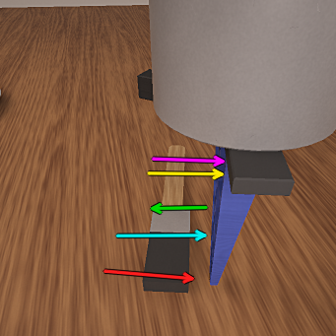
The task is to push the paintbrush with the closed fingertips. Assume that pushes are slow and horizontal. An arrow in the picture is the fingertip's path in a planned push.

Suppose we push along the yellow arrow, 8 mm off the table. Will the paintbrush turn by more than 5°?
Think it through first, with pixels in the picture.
The push goes from (148, 173) to (221, 174).
In the picture, it goes mostly right.
The center of mass is at (172, 209).
The push's line passes above the center of mass.
Pushing right, above the center of mass, turns it clockwise.
Answer: Yes.
